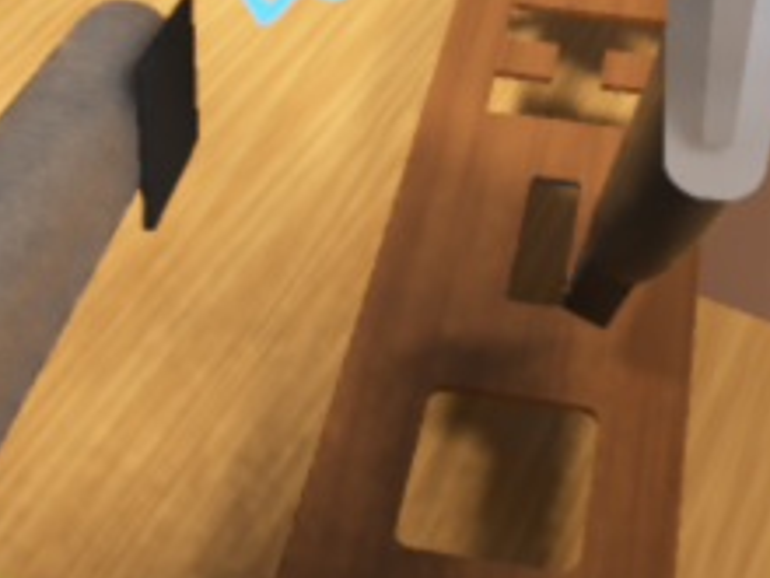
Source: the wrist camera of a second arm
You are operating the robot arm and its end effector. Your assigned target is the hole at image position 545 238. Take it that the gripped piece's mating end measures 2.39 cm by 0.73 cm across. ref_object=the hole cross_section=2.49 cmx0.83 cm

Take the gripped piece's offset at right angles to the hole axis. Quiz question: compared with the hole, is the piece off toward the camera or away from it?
Toward it
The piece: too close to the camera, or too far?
Too close
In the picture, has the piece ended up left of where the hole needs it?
No
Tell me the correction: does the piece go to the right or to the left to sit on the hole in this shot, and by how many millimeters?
To the left, 9 millimeters
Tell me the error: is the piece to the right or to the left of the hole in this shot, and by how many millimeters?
To the right, 9 millimeters
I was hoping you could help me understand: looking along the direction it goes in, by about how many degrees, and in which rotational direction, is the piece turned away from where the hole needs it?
11° clockwise
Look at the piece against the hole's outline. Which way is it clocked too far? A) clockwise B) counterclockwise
A
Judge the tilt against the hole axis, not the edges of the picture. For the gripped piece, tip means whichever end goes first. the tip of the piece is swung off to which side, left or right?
left
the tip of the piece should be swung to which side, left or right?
right
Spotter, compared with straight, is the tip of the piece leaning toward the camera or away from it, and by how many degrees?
Away from the camera, 14°
